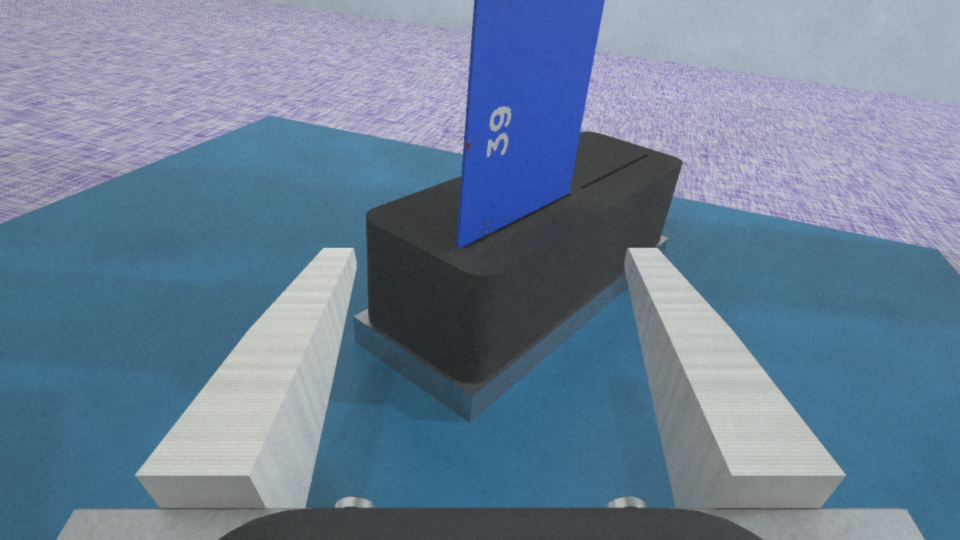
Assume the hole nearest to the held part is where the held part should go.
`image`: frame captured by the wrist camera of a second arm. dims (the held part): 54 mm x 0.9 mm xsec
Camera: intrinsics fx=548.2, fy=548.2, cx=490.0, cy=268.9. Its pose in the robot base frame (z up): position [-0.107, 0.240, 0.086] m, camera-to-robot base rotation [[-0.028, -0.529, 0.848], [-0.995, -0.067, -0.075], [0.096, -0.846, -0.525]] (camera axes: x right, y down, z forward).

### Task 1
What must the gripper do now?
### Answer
Shift the held part 1.2 mm right and 7.0 mm to the far side. Then push it straight in.
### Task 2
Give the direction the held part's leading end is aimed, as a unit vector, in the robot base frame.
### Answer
[0.00, 0.00, -1.00]
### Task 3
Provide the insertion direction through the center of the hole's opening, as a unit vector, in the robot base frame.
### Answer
[0.00, 0.00, -1.00]
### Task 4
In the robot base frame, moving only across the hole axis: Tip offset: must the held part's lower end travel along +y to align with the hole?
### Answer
No
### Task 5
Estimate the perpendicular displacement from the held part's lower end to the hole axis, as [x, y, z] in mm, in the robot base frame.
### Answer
[6.8, -2.2, 0.0]
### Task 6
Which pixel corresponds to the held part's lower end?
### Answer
(518, 217)
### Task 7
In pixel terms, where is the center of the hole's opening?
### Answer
(523, 217)
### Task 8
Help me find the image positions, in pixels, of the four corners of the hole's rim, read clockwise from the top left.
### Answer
(463, 245), (566, 194), (570, 195), (468, 247)
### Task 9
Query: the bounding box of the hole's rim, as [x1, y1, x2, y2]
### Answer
[463, 194, 570, 247]
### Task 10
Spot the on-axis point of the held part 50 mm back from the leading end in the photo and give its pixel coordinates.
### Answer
(544, 33)
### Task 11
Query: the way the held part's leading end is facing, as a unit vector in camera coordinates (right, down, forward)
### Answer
[-0.10, 0.85, 0.52]
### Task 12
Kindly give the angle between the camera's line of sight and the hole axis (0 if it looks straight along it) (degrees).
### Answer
64°
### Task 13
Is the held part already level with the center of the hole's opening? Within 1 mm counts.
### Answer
No
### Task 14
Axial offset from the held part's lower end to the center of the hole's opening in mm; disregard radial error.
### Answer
3.3 mm
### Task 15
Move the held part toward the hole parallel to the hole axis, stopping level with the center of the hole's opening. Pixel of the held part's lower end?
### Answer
(517, 227)
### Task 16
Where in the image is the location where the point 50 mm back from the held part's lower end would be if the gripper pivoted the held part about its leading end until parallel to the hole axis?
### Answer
(544, 33)
